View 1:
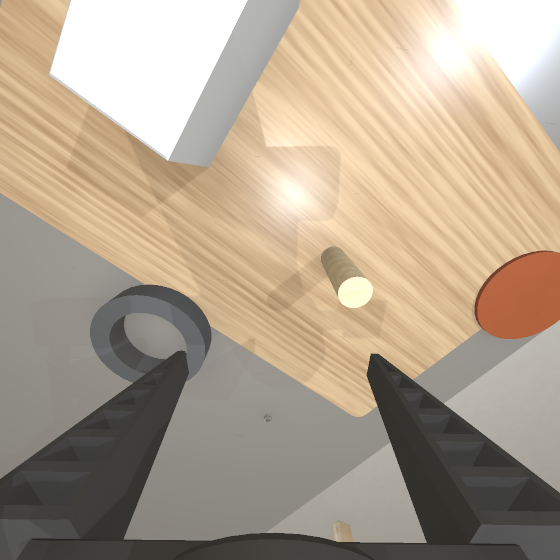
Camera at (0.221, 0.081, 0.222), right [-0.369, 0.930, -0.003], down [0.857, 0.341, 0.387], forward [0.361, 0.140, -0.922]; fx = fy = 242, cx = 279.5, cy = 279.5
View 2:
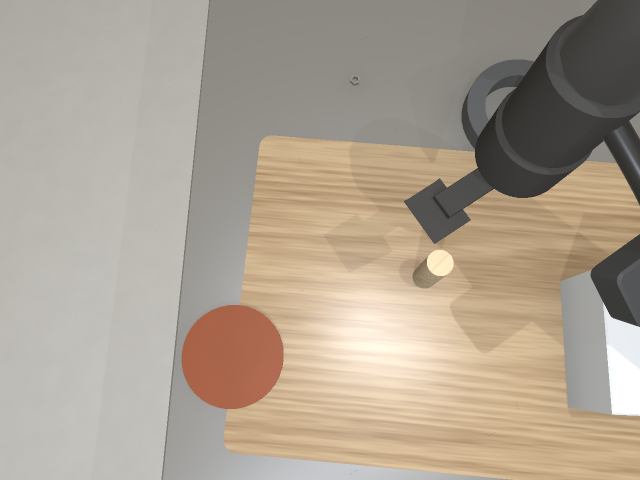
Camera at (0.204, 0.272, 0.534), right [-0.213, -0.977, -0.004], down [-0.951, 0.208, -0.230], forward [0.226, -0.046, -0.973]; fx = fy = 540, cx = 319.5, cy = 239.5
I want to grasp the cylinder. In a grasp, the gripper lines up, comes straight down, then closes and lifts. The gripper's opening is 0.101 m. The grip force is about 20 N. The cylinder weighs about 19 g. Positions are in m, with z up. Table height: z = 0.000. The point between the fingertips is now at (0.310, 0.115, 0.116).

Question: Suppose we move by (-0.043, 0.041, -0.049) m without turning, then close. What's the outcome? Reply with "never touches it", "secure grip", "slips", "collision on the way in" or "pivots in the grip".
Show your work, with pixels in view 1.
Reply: Open fingertips: (283, 285) and (427, 287)
Their height above the table: 0.067 m
Way in: clear.
The fingers overlap it by 0.009 m from their tips.
Width at the pads: 0.022 m
Once gripped, the pads press on it head-on.
Weight: about 19 g
Center of mass: (342, 272), 0.001 m horizontally from the middle of where it's gripped
The pads can hold that.
Answer: secure grip

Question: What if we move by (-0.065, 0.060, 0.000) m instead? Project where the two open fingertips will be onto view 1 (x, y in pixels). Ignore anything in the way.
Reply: (337, 301) and (540, 304)

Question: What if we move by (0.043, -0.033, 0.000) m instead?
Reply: (117, 398) and (285, 400)
